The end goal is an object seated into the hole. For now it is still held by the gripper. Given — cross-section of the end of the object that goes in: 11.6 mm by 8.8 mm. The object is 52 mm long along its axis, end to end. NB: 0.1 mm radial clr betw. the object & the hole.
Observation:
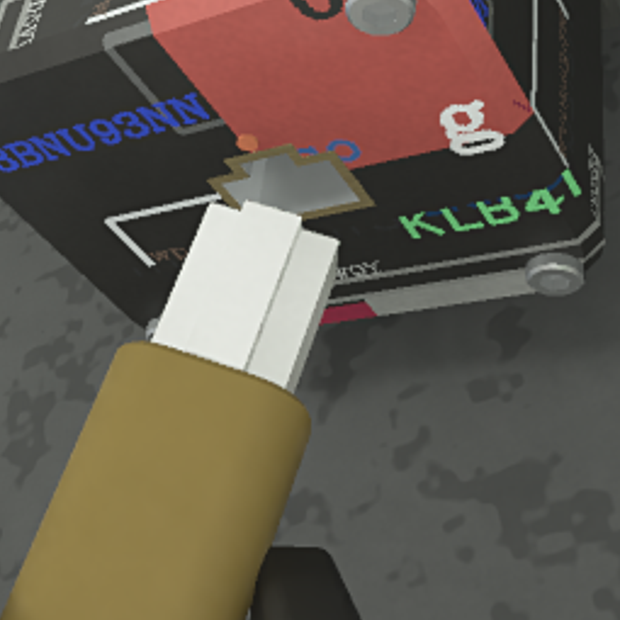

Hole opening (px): (290, 192)
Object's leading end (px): (274, 237)
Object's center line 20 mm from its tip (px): (194, 442)
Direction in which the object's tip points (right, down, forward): [0.38, -0.81, 0.44]
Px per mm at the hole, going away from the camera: 6.0
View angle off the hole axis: 54 deg
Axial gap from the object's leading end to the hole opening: 11.2 mm
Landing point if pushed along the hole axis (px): (290, 139)
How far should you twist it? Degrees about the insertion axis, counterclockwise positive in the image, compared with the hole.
+30
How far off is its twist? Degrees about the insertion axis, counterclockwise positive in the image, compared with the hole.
-30
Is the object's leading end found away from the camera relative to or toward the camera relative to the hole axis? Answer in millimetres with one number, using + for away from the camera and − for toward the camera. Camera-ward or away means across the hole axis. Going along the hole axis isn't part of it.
-8.3
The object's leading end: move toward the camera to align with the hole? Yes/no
No
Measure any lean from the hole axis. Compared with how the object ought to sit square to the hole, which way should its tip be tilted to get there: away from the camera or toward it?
Away from the camera
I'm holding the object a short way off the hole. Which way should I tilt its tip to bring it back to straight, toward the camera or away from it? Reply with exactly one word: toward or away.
away
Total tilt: 13 deg
